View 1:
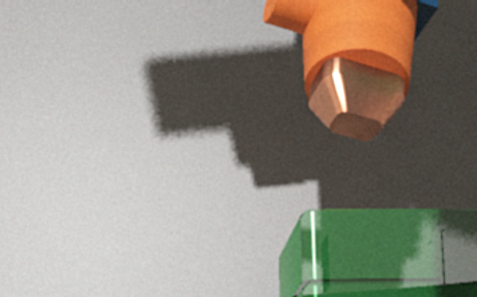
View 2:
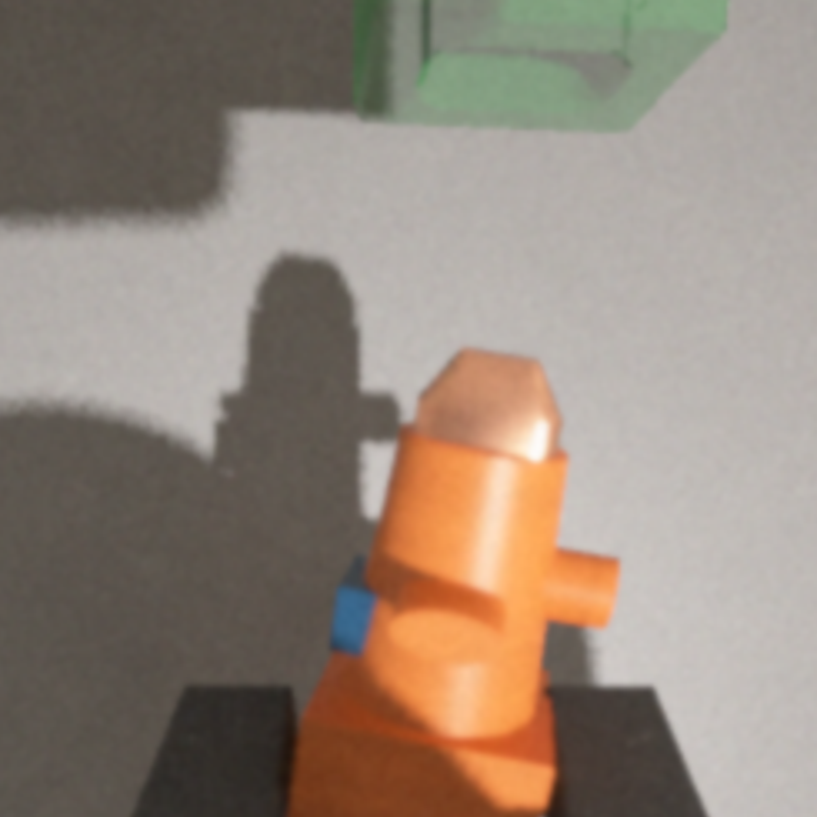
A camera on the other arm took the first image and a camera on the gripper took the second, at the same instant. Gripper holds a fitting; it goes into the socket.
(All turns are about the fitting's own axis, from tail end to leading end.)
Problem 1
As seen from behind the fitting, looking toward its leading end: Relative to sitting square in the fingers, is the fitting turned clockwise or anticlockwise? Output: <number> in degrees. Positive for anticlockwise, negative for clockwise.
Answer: 6
